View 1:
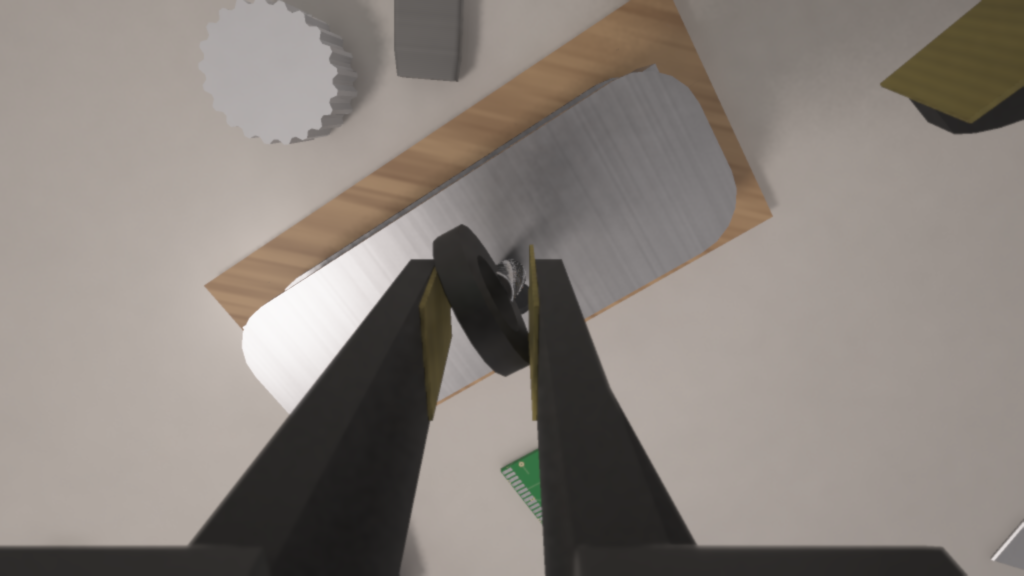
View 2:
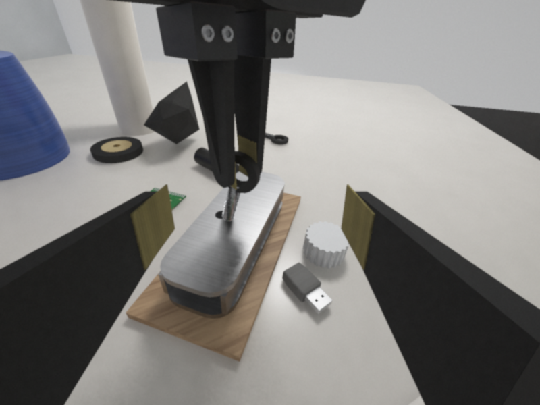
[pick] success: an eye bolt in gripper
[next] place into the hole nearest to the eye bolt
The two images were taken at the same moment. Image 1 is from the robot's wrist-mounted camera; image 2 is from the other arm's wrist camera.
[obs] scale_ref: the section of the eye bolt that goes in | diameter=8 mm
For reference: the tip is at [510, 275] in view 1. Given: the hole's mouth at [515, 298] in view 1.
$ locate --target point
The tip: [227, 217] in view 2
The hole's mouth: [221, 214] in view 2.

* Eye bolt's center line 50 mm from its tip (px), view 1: [474, 310]
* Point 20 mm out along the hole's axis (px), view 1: [516, 332]
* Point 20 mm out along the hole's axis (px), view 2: [219, 191]
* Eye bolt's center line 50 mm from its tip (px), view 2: [242, 157]
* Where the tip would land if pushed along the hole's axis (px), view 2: [228, 218]
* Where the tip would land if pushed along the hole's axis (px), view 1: [510, 274]
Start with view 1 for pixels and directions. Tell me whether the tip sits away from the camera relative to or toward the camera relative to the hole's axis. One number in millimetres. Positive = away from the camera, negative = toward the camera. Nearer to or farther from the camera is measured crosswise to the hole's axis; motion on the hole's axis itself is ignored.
-6.3
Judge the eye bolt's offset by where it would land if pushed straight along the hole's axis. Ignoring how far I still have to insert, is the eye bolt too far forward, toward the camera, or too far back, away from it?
It's too far forward.
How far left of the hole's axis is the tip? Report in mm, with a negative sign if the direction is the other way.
+1.1
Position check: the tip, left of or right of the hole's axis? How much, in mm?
Left, 1.1 mm
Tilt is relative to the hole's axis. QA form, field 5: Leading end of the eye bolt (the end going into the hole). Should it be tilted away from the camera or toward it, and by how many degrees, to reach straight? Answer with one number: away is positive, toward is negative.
-13°
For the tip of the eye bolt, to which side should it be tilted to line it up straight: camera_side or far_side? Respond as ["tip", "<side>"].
["tip", "camera_side"]
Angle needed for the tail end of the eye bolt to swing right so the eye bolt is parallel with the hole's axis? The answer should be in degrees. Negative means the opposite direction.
+6
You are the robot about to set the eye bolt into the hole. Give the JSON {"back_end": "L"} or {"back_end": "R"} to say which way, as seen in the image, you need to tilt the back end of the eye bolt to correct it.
{"back_end": "R"}
